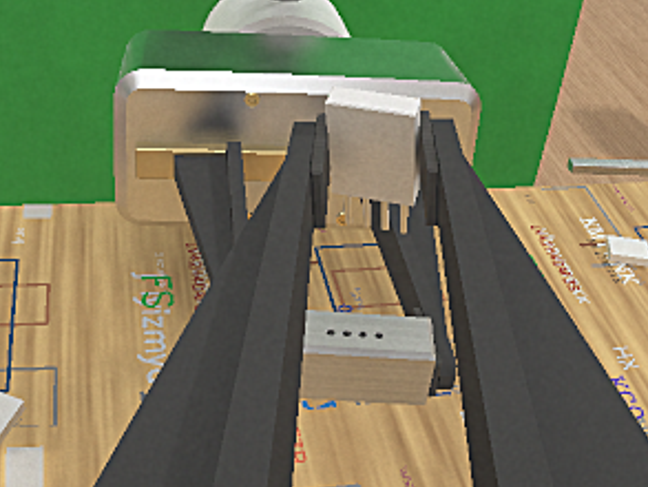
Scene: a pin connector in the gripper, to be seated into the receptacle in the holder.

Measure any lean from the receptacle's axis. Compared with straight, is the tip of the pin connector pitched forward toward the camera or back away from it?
The tip is pitched back away from the camera.
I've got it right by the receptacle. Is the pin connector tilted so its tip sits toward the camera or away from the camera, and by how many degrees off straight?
Tip away from the camera, 11°
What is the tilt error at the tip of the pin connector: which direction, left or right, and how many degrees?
Right, 7°
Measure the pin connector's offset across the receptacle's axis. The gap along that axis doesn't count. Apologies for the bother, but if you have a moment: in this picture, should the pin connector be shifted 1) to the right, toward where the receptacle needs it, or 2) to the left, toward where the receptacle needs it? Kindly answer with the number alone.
2
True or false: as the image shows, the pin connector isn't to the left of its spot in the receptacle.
True
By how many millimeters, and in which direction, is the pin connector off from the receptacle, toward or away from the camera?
7.9 mm toward the camera
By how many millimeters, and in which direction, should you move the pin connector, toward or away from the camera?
7.9 mm away from the camera
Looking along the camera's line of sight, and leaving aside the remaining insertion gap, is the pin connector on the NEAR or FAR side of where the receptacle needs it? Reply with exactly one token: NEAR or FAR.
NEAR
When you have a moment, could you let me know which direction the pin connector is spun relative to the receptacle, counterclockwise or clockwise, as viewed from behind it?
Clockwise
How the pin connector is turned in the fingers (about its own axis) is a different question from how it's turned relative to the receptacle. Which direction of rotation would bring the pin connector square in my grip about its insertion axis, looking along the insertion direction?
Counterclockwise
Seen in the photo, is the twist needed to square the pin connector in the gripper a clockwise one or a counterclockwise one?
It's a counterclockwise twist.
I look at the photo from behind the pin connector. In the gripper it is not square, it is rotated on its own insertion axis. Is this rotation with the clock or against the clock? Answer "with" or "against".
with
